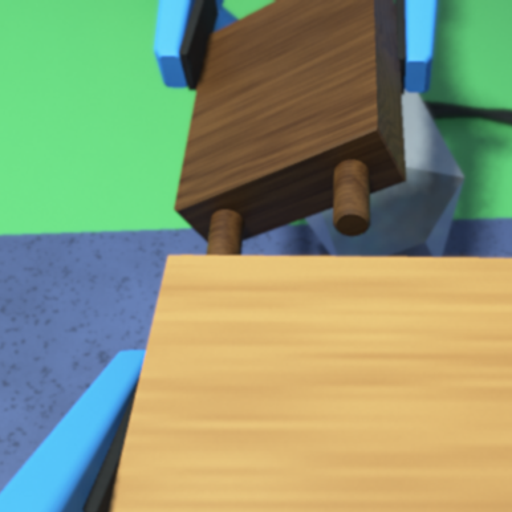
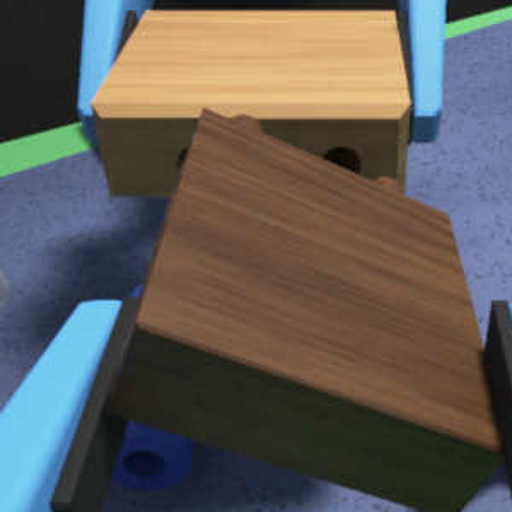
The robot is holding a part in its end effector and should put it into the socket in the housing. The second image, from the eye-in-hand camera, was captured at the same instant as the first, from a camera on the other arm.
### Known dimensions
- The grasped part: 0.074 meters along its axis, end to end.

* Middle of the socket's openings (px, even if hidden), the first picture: (333, 292)
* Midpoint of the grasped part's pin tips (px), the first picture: (283, 249)
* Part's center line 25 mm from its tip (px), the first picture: (290, 158)
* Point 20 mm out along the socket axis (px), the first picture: (337, 217)
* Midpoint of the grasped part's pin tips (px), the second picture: (315, 162)
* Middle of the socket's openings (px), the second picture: (269, 165)
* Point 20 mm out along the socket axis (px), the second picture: (261, 216)
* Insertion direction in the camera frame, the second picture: [0.00, -0.64, 0.77]
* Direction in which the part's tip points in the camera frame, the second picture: [-0.02, -0.62, 0.79]
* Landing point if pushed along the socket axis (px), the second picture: (316, 145)
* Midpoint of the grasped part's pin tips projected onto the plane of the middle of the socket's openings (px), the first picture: (280, 277)
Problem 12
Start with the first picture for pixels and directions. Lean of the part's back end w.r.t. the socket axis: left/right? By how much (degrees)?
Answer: 1.4 degrees left
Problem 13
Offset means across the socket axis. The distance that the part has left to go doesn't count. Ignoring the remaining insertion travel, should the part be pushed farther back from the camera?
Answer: Yes.
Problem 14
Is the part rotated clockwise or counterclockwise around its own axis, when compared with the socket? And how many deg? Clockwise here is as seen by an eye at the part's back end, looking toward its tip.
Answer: 25.4 degrees clockwise
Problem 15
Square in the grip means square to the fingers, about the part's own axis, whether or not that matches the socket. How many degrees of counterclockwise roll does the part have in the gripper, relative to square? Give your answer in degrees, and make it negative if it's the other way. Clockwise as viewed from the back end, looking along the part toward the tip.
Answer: -25.3
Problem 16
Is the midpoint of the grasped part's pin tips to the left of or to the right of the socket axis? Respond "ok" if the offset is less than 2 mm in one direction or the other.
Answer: Left
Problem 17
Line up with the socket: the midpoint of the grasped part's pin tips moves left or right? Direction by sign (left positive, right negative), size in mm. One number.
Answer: -10.0
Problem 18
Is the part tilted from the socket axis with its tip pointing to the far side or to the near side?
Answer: Far side
